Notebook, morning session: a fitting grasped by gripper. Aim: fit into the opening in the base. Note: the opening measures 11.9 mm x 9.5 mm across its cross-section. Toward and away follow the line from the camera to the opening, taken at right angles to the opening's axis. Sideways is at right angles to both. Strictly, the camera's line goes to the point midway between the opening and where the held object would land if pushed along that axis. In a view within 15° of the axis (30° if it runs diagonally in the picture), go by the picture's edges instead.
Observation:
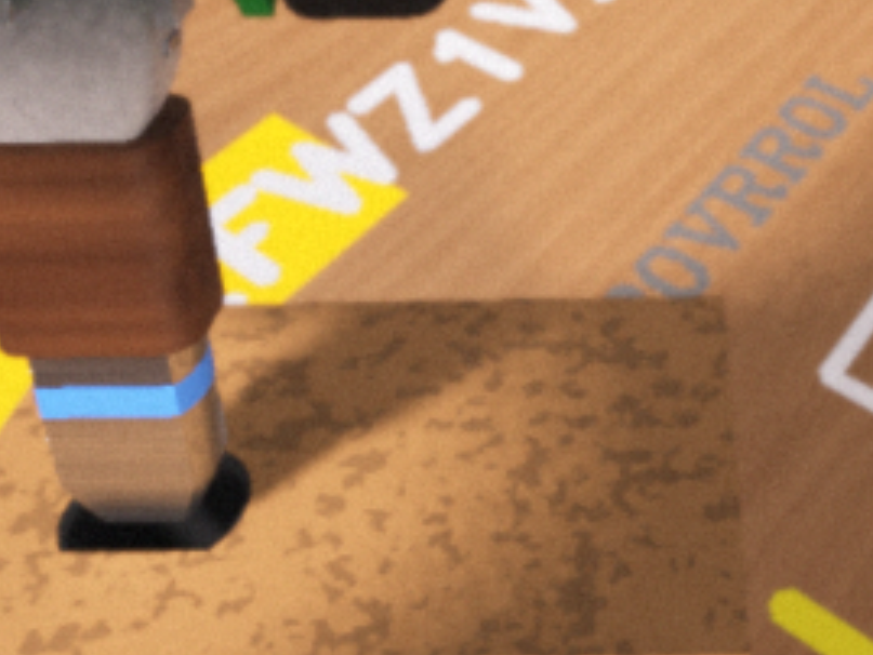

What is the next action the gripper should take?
It's lined up and straight, so guide it straight in.
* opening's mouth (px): [156, 507]
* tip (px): [155, 502]
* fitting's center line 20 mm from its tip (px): [101, 261]

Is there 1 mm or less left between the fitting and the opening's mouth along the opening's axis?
yes
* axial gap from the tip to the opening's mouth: 0.5 mm
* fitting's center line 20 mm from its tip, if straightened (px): [101, 261]
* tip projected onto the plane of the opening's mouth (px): [156, 507]
